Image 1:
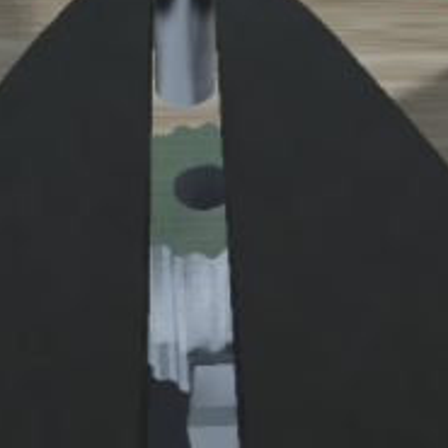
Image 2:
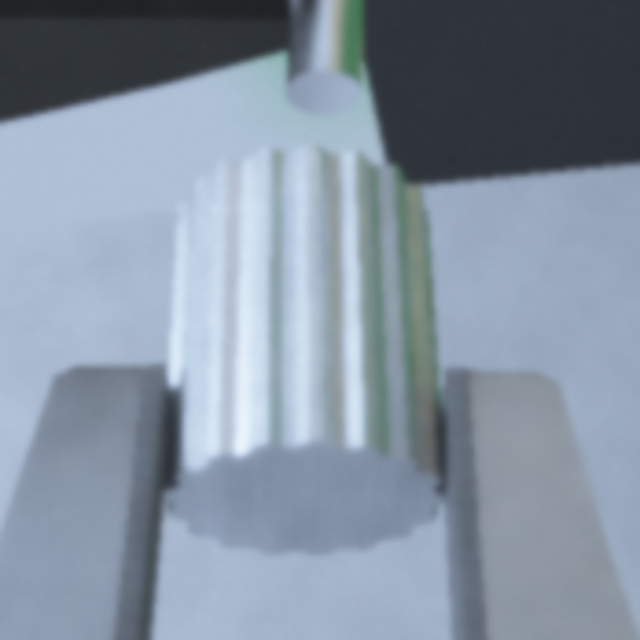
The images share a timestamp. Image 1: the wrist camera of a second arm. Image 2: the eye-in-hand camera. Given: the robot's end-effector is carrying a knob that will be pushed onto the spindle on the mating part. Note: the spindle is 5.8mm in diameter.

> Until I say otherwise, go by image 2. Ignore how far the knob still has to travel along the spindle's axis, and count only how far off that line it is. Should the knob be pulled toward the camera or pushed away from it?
pushed

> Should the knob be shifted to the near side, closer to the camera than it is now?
No

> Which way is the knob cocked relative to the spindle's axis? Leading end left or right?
left

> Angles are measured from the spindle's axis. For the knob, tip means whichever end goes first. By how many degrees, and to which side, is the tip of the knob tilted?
2° to the left

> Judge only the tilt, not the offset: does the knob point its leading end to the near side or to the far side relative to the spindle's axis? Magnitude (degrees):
far side, 1°
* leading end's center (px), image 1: [203, 185]
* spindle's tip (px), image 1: [185, 85]
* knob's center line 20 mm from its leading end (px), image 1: [207, 316]
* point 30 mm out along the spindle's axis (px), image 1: [189, 301]
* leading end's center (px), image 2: [303, 216]
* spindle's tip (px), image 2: [323, 93]
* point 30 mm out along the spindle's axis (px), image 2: [313, 483]
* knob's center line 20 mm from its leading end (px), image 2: [305, 497]
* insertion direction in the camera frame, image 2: [0.02, -0.76, 0.65]
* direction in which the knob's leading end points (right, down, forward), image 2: [-0.01, -0.75, 0.66]
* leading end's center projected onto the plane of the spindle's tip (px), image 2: [308, 79]
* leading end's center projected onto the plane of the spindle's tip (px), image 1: [202, 94]

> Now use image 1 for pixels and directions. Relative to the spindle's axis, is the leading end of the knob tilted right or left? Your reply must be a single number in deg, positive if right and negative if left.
-1
